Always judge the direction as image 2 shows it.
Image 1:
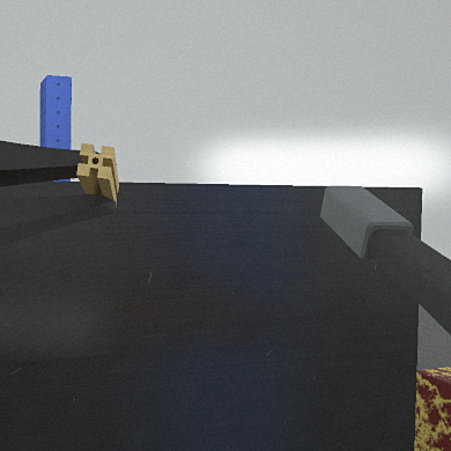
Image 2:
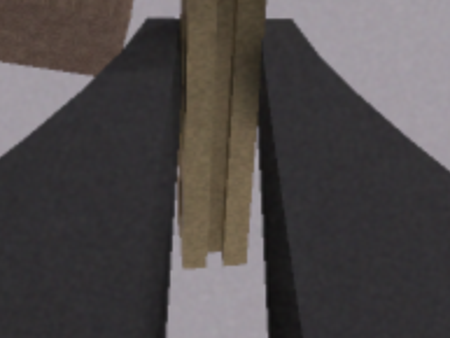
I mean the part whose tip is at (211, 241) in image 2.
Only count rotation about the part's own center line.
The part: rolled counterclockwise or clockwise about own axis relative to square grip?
Counterclockwise
